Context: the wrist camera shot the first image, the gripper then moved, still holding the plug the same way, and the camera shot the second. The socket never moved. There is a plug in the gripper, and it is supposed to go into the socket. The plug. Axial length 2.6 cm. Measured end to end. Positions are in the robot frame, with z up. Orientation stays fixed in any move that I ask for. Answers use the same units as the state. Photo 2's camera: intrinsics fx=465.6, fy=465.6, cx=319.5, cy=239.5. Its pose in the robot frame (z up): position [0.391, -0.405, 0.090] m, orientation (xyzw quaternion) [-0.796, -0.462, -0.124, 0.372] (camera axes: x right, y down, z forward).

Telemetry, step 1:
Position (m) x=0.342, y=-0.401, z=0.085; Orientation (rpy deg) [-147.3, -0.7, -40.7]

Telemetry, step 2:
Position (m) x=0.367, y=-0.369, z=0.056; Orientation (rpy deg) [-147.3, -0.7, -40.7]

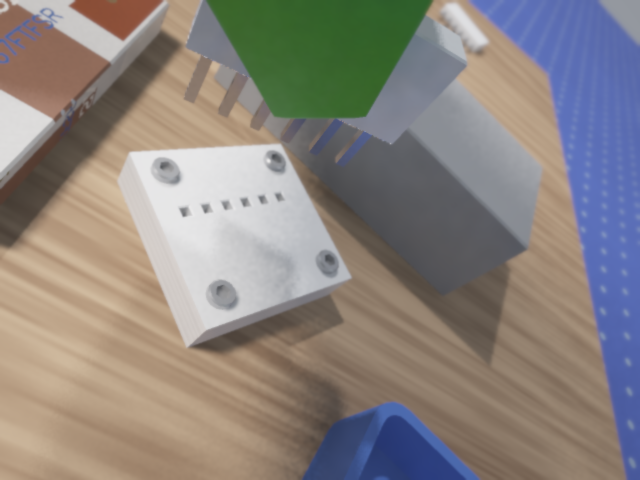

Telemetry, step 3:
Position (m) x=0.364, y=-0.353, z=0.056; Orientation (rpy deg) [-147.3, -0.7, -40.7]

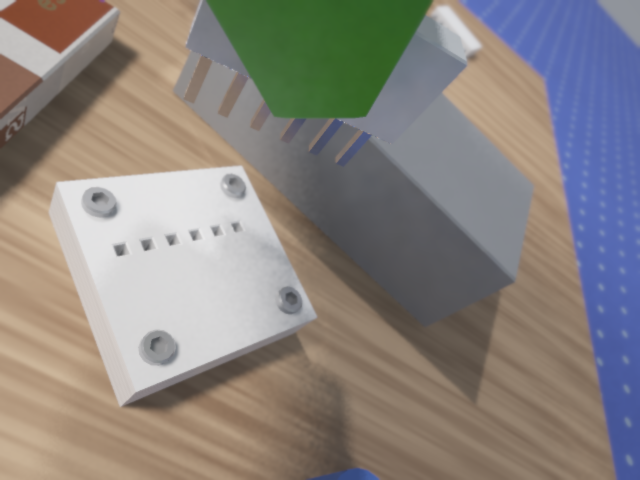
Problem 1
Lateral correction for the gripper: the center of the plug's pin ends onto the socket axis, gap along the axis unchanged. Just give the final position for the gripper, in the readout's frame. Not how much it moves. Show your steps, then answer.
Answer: Now at x=0.364, y=-0.353, z=0.056
Move by x=0.000, y=-0.002, z=0.000
x: 0.364 + 0.000 = 0.364
y: -0.353 - 0.002 = -0.355
z: 0.056 + 0.000 = 0.056
Answer: x=0.364, y=-0.355, z=0.056
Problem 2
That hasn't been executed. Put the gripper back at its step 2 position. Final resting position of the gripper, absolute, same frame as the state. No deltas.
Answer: x=0.367, y=-0.369, z=0.056
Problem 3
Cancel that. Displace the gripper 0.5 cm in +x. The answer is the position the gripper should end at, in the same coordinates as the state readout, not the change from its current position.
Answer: x=0.369, y=-0.353, z=0.056
